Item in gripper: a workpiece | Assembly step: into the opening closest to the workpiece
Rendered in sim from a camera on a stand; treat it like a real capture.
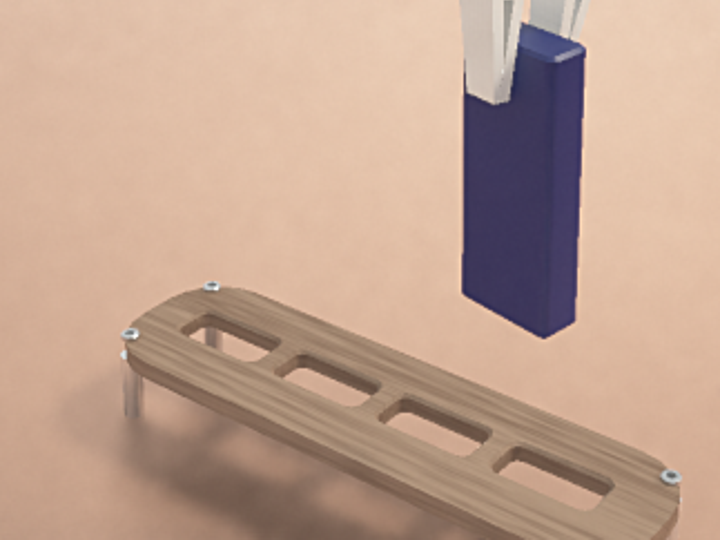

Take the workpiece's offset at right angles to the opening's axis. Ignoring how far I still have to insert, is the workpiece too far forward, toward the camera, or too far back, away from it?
It's too far forward.
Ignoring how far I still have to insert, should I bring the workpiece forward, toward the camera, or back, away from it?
I should bring it back.
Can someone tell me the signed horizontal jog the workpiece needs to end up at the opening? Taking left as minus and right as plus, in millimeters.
+8.2 mm
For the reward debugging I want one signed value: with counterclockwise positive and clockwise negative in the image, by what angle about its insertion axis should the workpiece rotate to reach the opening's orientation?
11°
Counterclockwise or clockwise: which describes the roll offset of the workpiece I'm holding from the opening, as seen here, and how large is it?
Clockwise, 11°.
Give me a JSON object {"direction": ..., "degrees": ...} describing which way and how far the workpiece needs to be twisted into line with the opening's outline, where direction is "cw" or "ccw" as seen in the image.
{"direction": "ccw", "degrees": 11}
